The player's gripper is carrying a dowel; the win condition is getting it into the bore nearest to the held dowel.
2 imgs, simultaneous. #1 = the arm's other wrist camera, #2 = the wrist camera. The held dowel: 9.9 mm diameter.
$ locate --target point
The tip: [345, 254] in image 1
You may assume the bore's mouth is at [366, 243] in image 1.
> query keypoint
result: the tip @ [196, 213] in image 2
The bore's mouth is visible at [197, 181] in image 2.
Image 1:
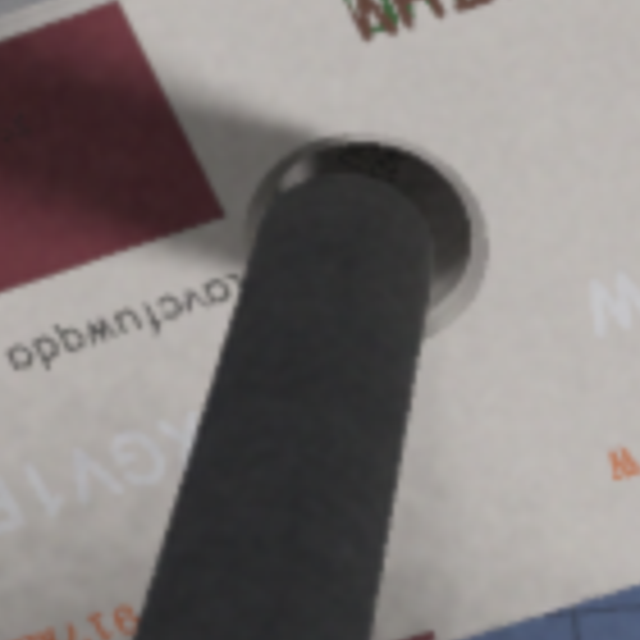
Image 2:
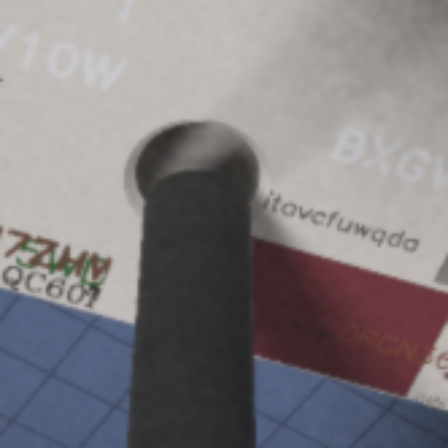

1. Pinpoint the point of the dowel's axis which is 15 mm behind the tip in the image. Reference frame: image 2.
[194, 320]
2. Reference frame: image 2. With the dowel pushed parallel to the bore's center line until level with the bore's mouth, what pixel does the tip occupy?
[197, 192]
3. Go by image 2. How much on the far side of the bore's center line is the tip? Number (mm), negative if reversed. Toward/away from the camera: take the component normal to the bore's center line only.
1.3
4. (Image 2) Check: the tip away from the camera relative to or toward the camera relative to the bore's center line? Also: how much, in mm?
away, 1.3 mm
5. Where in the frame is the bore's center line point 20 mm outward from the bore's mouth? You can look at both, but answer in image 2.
[194, 321]
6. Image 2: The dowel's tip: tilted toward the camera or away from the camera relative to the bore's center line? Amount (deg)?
0.0°
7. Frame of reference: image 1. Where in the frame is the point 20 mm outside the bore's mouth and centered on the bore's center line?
[326, 422]
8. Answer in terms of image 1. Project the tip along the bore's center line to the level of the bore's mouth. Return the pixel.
[351, 228]
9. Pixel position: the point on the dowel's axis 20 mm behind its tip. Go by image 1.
[301, 438]
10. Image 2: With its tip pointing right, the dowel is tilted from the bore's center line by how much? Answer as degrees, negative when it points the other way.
0.0
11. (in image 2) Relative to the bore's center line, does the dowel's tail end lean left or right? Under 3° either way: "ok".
ok
